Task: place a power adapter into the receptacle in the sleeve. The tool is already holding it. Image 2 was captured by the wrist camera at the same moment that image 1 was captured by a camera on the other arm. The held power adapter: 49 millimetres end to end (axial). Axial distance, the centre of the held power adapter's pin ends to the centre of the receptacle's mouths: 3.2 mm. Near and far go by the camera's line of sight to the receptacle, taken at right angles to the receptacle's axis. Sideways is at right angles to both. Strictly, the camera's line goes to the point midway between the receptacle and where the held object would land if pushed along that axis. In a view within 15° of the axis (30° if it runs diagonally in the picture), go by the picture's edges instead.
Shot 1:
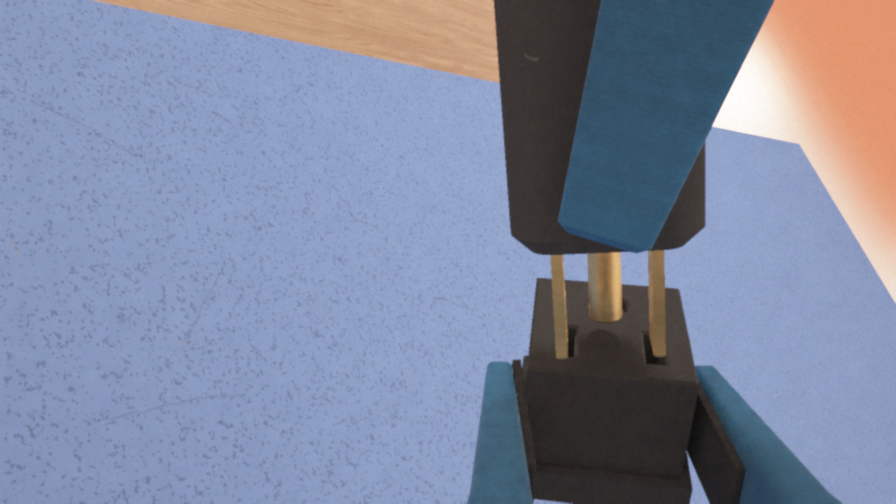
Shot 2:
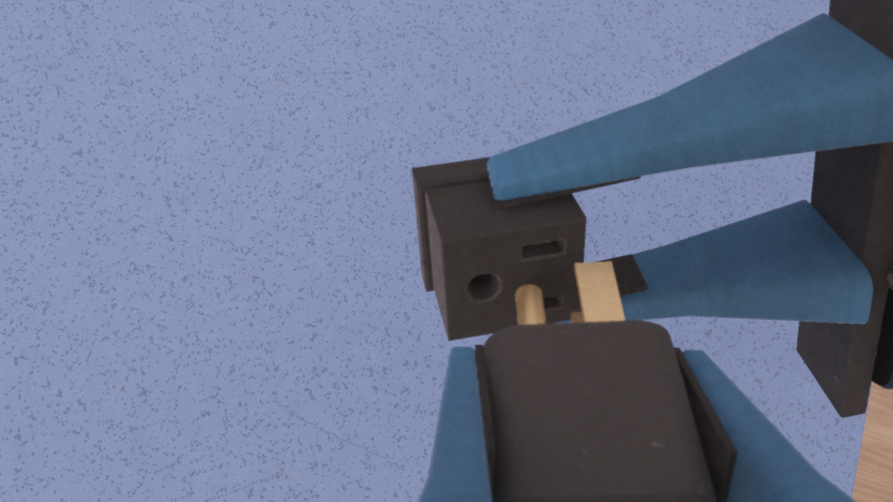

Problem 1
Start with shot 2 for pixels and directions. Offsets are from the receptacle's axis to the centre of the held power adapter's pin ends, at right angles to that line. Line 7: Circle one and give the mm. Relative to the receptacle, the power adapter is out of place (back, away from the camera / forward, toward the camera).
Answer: Back, away from the camera, 3.3 mm
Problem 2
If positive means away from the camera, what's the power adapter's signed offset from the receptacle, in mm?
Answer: +3.3 mm
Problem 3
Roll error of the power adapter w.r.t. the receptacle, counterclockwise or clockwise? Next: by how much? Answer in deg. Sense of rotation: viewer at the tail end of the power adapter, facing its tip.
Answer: 1° counterclockwise
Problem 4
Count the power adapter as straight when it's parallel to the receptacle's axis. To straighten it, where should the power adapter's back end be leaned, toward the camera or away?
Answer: It should be leaned toward the camera.
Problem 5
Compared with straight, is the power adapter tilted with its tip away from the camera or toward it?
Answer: It's tilted with its tip toward the camera.
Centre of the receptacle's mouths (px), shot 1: x=609, y=324
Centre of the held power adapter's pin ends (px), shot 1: x=607, y=334
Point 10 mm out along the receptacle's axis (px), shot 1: x=616, y=267
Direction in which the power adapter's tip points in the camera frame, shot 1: [0.09, 0.95, 0.29]
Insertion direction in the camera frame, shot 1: [0.00, 0.88, 0.48]
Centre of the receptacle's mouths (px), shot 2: x=515, y=282
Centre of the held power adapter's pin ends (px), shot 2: x=561, y=290
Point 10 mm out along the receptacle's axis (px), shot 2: x=530, y=318
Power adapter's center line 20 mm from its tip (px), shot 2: x=575, y=380
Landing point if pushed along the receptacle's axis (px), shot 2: x=555, y=279
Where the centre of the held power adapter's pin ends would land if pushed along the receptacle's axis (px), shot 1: x=605, y=353
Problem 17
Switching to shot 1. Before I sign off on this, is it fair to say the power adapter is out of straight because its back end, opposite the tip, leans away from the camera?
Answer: Yes
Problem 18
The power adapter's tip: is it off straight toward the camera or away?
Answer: Toward, by 10°.
